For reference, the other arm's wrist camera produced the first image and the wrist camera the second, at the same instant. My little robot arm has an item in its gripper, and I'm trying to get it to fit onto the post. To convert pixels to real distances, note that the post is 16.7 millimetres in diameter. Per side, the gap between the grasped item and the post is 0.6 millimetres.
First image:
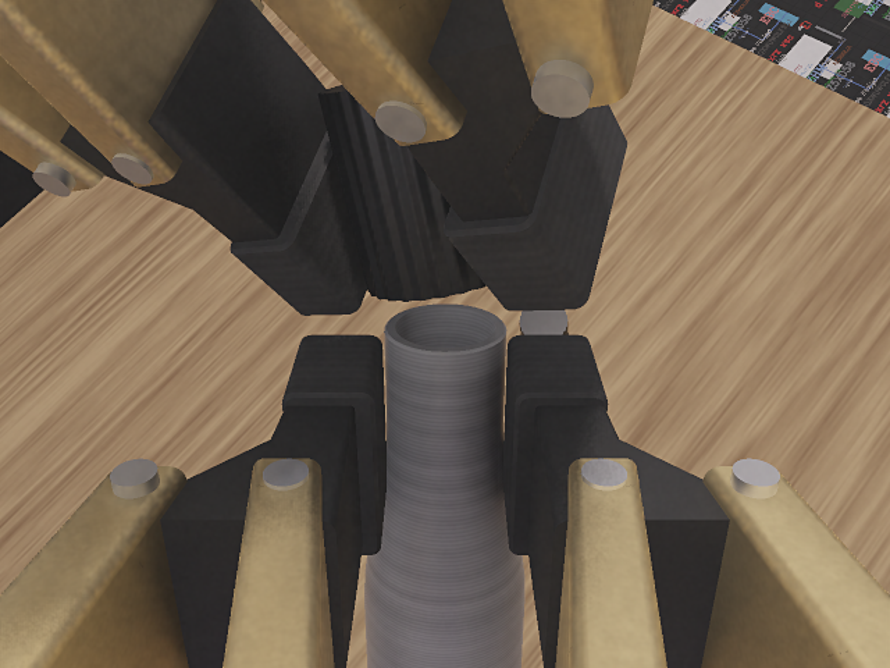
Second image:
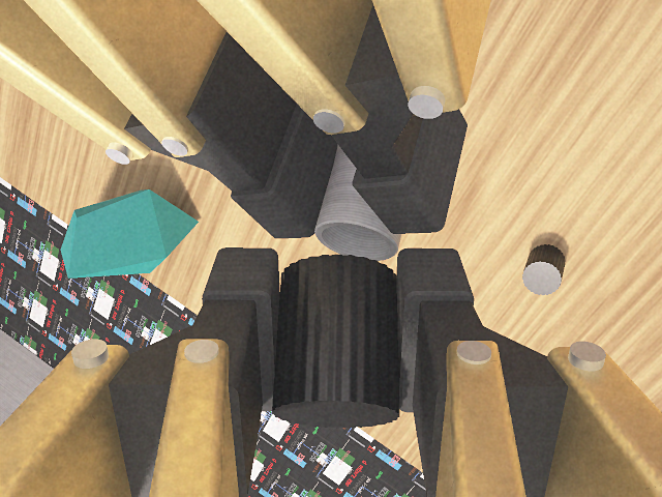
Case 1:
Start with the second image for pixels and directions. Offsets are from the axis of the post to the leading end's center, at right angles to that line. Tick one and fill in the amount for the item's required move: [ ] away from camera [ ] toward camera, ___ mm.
Away from camera, 1.0 mm
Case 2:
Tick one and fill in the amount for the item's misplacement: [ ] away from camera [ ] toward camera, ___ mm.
Toward camera, 1.0 mm
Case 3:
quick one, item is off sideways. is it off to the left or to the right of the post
to the left
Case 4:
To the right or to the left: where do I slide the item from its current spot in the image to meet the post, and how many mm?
To the right, 1.3 mm
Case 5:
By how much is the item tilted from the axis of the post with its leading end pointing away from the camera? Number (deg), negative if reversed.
4
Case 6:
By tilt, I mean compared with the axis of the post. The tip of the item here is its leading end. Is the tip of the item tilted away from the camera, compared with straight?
Yes
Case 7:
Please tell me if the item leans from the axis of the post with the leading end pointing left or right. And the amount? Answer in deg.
left, 12°
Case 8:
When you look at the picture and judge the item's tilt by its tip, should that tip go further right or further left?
The tip should go further right.
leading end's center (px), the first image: [449, 271]
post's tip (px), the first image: [445, 326]
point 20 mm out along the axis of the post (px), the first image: [445, 181]
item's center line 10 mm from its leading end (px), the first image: [432, 196]
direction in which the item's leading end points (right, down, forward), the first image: [0.21, 0.92, 0.34]
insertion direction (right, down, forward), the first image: [0.00, 0.91, 0.41]
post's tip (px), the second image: [355, 242]
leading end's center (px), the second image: [339, 279]
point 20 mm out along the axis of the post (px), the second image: [330, 339]
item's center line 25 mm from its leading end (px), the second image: [335, 413]
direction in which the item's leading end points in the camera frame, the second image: [0.03, -0.90, 0.44]
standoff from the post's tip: 0.0086 m
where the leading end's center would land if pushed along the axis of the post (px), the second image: [349, 239]
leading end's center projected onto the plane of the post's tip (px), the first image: [448, 331]
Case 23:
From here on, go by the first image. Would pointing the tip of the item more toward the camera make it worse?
Yes
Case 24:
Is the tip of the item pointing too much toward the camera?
Yes
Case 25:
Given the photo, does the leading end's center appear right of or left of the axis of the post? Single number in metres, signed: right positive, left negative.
0.0005
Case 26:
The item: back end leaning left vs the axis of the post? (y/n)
yes
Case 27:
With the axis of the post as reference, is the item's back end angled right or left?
left
